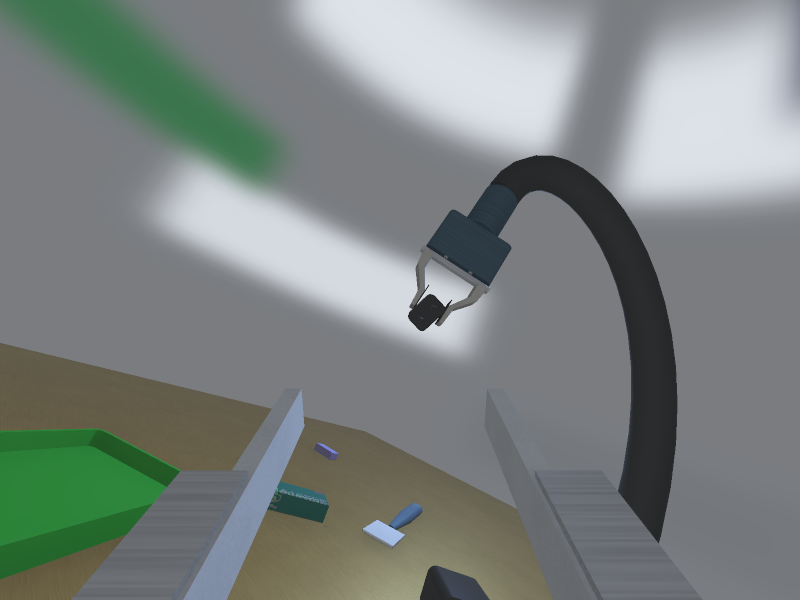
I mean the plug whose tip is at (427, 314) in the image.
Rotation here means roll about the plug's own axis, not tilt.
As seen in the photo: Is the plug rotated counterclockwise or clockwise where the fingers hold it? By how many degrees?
clockwise, 13.8 degrees
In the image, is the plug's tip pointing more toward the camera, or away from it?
toward
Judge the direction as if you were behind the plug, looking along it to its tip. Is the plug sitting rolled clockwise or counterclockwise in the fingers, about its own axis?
counterclockwise
